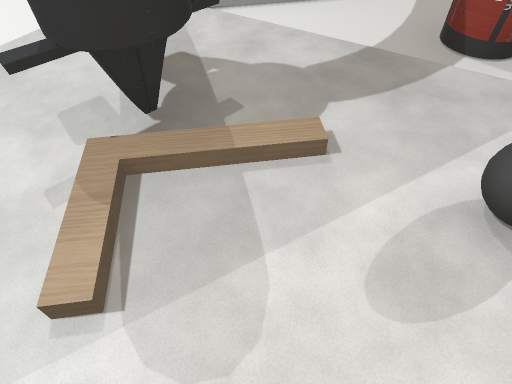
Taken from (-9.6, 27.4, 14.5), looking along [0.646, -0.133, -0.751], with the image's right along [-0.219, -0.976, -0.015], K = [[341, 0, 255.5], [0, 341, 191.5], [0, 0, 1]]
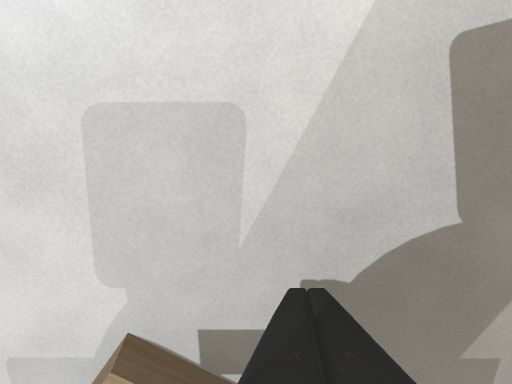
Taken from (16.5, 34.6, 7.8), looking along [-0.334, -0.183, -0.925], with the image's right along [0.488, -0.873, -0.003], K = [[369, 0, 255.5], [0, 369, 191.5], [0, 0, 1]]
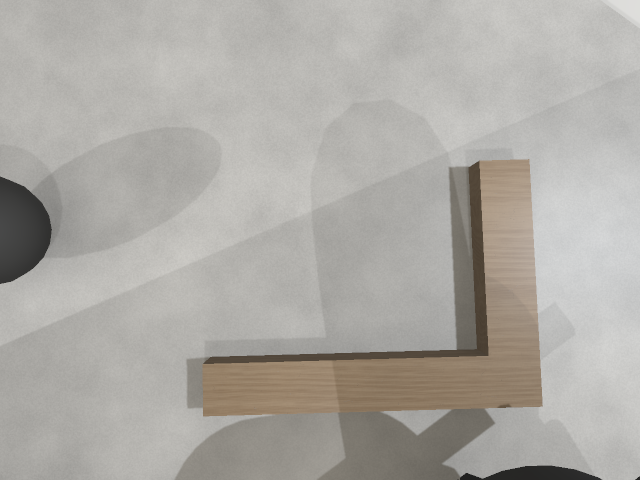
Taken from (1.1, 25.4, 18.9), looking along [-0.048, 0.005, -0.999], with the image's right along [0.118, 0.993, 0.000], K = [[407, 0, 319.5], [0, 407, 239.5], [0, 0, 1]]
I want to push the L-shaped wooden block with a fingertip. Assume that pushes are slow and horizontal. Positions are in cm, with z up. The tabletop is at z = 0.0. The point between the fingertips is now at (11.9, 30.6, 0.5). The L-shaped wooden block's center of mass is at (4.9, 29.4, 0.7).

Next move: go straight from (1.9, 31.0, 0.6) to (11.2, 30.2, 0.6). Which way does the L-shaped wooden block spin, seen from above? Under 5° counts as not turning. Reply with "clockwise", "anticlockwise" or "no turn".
clockwise
